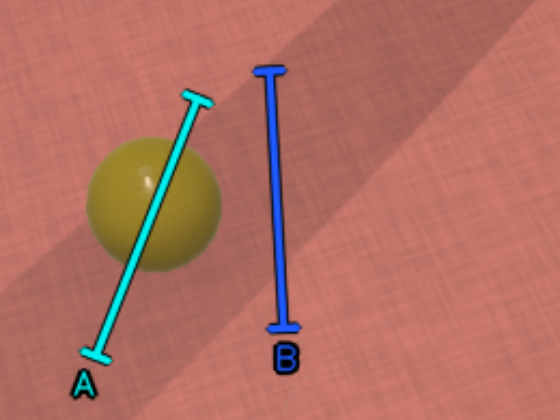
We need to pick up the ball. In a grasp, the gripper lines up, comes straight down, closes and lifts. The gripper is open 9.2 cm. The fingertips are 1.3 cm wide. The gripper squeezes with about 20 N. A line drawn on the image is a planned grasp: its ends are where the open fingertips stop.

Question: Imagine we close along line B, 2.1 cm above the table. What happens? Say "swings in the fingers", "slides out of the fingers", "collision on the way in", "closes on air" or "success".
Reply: closes on air
